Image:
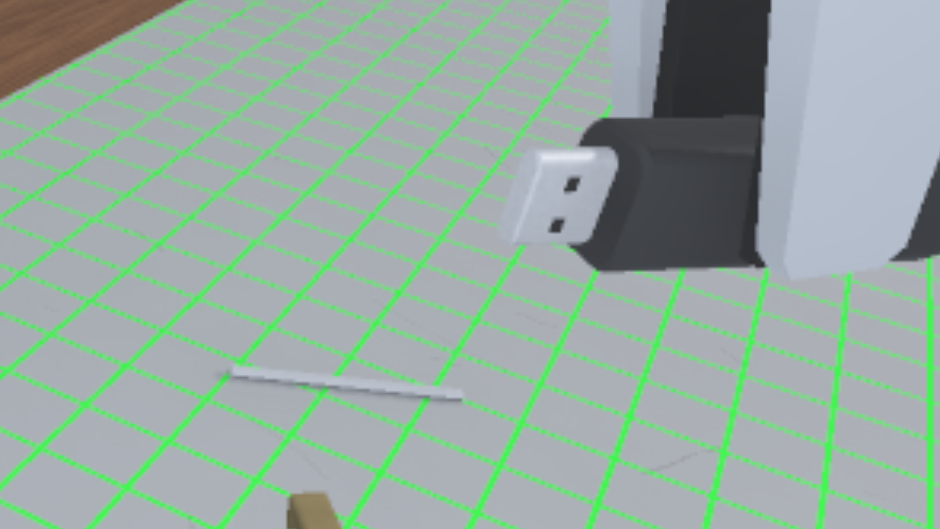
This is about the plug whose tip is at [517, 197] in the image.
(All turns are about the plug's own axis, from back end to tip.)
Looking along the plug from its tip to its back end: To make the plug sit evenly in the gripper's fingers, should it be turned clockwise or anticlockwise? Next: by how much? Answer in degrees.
13 deg anticlockwise

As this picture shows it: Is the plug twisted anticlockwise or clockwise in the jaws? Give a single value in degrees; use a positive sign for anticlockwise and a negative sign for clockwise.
-13

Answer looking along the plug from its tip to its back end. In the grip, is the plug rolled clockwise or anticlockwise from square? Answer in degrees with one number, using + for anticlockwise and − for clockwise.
-13
